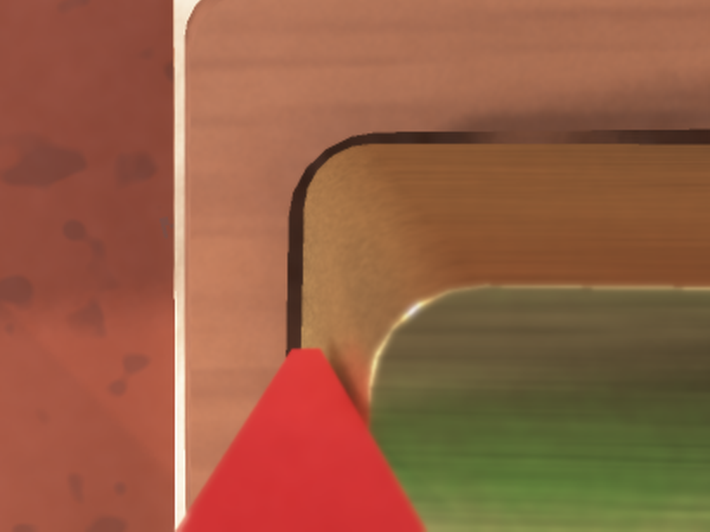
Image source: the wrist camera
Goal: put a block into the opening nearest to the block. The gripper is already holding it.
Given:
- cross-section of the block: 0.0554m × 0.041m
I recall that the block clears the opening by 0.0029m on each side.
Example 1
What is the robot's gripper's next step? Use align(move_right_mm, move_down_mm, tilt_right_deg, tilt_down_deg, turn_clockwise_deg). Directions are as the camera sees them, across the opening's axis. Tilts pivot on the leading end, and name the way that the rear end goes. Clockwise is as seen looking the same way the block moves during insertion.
align(2.5, 3.4, 3, 0, 0)
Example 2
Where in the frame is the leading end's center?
[574, 340]
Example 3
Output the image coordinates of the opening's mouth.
[560, 336]
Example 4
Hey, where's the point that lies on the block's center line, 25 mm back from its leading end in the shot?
[688, 466]
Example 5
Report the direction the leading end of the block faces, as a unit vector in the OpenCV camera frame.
[0.05, -0.19, 0.98]
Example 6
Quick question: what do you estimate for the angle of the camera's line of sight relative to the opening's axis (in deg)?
31 degrees
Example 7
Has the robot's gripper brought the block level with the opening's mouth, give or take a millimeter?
no
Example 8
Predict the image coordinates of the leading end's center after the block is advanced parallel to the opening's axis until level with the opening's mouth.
[540, 308]
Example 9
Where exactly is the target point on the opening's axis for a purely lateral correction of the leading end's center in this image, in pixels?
[596, 371]
